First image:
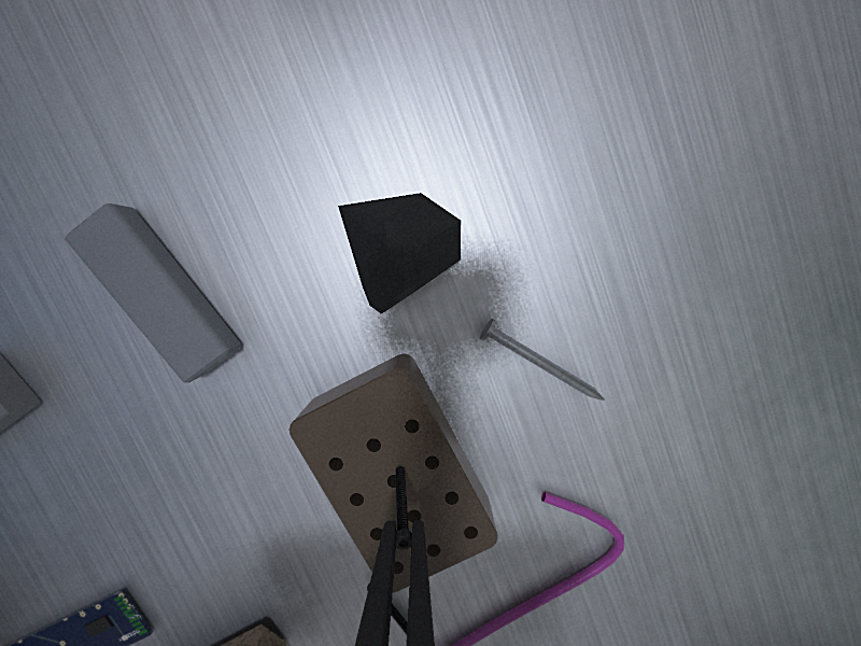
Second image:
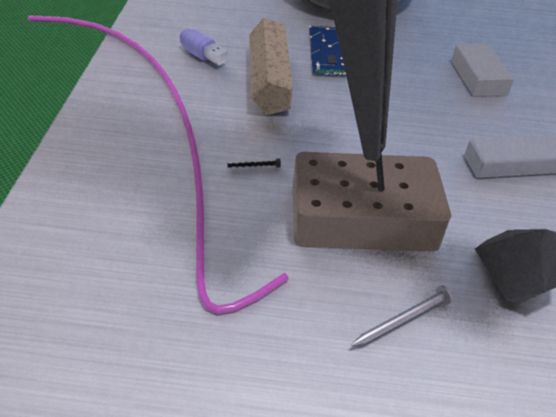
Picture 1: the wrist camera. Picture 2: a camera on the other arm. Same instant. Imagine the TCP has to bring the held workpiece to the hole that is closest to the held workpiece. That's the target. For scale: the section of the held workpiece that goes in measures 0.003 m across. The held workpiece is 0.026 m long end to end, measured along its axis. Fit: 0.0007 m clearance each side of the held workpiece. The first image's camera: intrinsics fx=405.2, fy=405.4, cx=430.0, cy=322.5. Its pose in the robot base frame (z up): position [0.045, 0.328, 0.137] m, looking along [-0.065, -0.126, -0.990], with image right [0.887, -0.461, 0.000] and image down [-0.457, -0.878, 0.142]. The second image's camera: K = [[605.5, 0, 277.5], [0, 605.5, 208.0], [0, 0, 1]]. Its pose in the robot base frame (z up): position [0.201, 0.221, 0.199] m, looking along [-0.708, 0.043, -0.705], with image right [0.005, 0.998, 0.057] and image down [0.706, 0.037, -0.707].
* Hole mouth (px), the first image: [394, 481]
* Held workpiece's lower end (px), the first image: [400, 469]
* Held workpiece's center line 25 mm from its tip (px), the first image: [403, 539]
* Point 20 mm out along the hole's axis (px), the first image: [387, 522]
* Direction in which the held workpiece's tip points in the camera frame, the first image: [-0.10, -0.35, 0.93]
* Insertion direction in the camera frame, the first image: [0.00, -0.14, 0.99]
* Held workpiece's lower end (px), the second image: [381, 189]
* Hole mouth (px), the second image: [374, 184]
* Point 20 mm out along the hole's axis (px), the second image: [382, 149]
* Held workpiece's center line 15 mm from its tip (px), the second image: [379, 163]
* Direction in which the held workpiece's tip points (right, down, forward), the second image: [0.18, 0.70, 0.69]
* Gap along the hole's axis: 0.5 mm
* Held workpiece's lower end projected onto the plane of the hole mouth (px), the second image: [381, 190]
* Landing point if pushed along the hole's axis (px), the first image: [400, 469]
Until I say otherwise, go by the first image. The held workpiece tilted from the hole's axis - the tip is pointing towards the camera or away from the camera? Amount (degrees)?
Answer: Towards, 11°
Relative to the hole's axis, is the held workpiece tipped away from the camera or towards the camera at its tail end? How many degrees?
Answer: Away, 11°
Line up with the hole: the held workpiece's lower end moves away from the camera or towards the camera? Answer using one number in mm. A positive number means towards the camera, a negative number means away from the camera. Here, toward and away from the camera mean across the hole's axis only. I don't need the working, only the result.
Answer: -4.3
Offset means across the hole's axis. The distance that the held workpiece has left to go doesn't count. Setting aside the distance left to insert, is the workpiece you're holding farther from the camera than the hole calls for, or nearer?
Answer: Nearer
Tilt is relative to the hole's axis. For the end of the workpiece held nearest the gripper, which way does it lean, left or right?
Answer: right
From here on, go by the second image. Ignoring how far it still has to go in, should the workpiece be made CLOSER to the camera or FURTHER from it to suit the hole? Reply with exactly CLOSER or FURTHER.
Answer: FURTHER
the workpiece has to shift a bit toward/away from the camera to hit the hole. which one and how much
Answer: away, 2.7 mm
